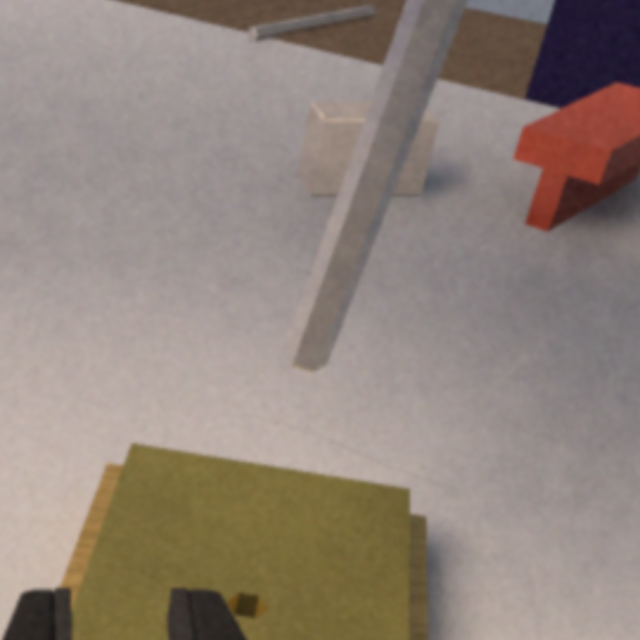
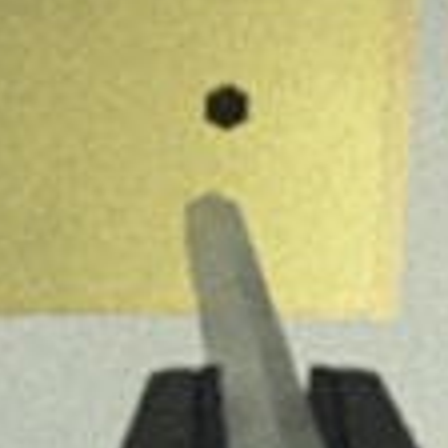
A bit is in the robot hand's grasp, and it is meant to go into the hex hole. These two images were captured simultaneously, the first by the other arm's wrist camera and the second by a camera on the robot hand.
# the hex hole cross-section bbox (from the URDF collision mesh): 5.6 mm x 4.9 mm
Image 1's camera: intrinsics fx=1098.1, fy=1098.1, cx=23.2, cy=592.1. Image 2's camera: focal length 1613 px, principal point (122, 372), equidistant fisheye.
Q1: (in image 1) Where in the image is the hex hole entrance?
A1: (247, 605)

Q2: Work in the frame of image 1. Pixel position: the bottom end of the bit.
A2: (303, 361)

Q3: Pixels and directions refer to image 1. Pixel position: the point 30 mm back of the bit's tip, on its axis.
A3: (401, 97)

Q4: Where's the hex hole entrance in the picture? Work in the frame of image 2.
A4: (227, 107)

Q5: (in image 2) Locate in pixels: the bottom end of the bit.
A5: (211, 219)

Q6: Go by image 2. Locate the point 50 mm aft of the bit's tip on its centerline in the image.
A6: (265, 429)

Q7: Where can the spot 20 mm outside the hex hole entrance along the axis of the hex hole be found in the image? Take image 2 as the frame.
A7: (240, 169)

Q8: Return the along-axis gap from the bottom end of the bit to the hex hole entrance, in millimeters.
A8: 35 mm

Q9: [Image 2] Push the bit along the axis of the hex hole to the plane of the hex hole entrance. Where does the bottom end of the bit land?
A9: (193, 100)

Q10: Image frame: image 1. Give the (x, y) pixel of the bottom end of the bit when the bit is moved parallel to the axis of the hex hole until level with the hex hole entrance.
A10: (255, 590)

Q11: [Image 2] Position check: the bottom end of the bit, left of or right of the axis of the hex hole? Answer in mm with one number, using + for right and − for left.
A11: -3

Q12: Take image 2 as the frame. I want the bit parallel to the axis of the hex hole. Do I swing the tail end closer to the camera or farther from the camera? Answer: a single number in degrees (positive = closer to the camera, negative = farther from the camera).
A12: -7

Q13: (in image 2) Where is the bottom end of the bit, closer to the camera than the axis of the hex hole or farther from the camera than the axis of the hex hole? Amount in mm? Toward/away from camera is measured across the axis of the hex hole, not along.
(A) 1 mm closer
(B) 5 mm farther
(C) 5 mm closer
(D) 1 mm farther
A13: A

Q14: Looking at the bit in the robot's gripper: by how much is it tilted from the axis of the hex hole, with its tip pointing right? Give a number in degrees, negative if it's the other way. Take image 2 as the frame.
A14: -2

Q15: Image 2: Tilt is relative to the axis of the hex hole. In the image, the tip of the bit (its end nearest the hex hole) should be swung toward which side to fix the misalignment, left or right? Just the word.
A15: right
